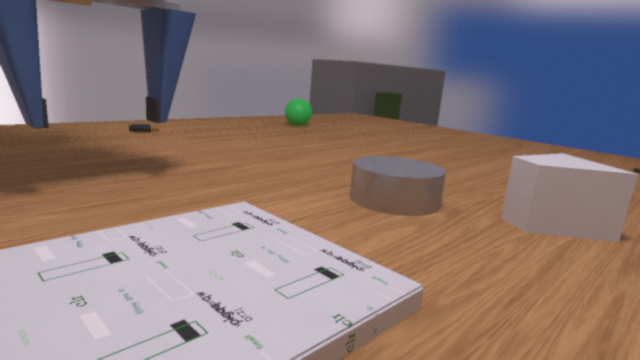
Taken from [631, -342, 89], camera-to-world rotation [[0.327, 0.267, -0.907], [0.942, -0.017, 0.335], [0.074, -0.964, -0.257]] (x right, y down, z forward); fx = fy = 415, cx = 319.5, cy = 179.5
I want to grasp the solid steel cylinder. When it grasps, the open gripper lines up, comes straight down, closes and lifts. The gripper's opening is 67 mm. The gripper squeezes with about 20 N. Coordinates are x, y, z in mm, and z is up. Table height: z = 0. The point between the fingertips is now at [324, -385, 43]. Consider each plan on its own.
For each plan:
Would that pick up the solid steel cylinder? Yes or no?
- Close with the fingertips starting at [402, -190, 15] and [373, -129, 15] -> No
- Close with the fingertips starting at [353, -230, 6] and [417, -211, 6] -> No
